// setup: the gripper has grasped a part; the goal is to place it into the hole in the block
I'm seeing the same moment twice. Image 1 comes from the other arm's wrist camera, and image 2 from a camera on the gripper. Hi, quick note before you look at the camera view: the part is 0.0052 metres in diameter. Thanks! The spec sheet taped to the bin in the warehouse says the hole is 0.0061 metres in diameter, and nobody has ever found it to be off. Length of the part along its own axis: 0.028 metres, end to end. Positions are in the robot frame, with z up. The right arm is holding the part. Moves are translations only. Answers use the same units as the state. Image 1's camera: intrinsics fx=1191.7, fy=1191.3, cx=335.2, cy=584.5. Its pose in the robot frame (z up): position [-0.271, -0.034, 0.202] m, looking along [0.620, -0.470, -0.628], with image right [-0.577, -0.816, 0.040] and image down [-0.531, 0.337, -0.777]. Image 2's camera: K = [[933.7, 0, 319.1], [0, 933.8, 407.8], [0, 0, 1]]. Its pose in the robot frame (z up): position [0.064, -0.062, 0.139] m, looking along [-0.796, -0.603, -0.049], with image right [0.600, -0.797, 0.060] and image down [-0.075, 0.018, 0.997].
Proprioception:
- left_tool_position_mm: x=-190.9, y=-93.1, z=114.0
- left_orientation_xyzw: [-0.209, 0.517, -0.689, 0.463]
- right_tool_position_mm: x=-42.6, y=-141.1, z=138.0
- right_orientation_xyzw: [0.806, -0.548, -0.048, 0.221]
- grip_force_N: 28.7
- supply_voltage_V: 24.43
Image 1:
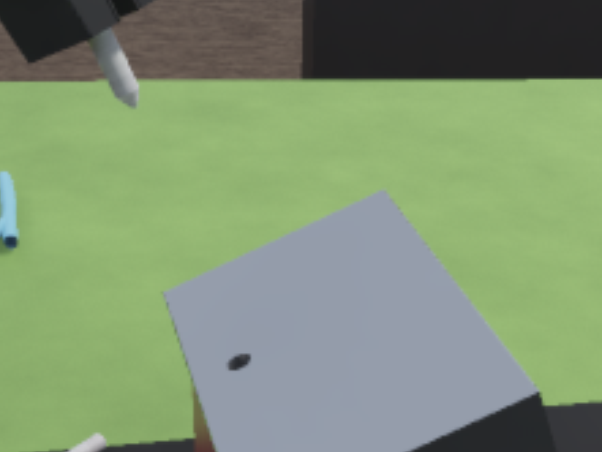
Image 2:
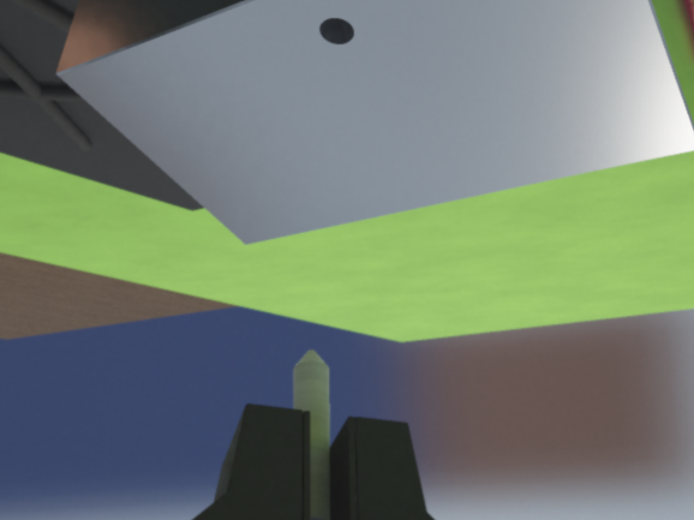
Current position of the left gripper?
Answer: x=-190.9, y=-93.1, z=114.0
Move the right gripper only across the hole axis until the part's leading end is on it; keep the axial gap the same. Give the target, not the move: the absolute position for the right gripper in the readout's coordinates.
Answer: x=-44.8, y=-136.8, z=136.7
